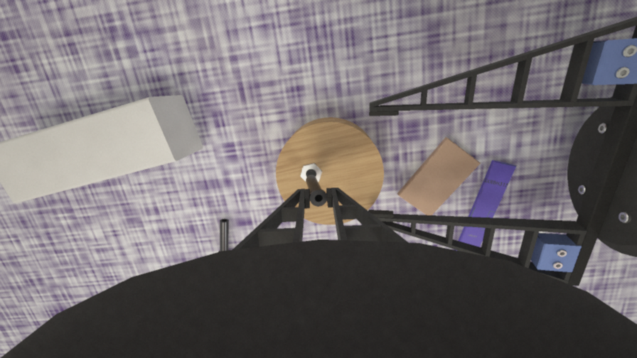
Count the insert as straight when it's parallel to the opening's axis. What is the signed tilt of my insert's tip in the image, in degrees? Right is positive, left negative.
-11°
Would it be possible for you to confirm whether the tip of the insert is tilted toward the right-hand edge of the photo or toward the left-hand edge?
It is tilted toward the left-hand edge.
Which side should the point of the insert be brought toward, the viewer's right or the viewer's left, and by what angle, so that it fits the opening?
The viewer's right, 11°
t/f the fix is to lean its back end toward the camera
false
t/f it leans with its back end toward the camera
true
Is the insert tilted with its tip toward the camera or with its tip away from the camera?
It's tilted 3° with its tip away from the camera.
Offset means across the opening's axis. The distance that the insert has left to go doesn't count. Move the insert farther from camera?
No
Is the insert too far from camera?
Yes
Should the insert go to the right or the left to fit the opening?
It should go to the left.
